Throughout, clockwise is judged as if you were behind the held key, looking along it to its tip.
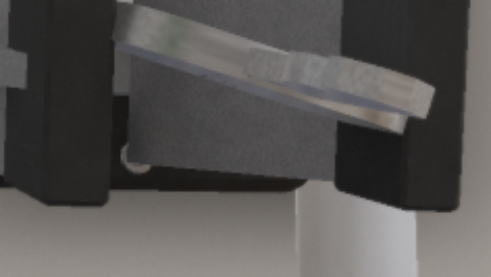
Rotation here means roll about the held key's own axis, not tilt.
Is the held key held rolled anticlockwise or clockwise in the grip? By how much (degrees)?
Anticlockwise, 16 deg

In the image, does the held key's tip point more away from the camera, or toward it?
Toward
